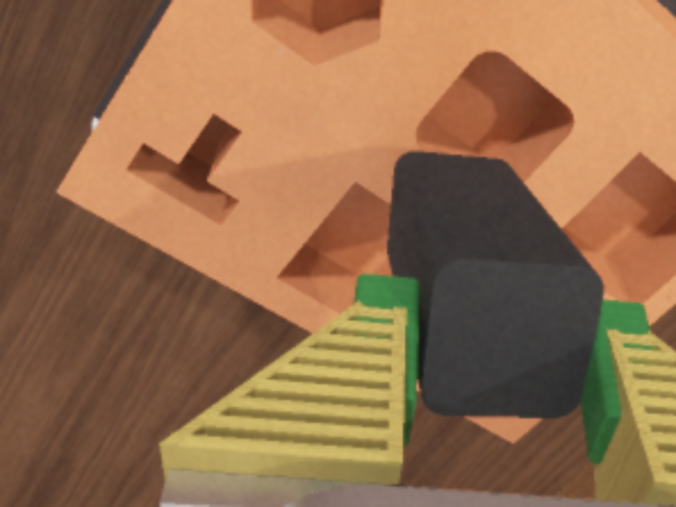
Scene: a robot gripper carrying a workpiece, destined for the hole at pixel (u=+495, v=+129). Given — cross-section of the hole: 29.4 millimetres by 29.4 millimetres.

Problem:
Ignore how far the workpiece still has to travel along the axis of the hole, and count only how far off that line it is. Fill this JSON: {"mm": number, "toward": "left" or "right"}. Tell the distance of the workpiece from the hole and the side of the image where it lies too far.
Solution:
{"mm": 13.1, "toward": "left"}
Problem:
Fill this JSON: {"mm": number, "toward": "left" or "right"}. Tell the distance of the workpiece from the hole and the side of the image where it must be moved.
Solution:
{"mm": 13.1, "toward": "right"}
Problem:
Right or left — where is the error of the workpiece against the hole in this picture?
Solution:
Left
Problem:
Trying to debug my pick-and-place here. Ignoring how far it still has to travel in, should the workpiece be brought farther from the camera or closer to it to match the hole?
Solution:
Closer
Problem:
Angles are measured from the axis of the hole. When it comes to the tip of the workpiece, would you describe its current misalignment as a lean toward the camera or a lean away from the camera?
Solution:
Away
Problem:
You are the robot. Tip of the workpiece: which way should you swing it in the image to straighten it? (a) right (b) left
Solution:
a
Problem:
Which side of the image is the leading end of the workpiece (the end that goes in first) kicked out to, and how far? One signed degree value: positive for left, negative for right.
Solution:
7°
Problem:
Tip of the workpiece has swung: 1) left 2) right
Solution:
1
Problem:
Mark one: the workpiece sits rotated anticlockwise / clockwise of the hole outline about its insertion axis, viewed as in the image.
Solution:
anticlockwise
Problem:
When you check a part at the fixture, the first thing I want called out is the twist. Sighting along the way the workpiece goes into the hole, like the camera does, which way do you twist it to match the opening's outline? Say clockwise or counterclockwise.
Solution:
clockwise
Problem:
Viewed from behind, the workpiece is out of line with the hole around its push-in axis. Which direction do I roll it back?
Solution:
Clockwise
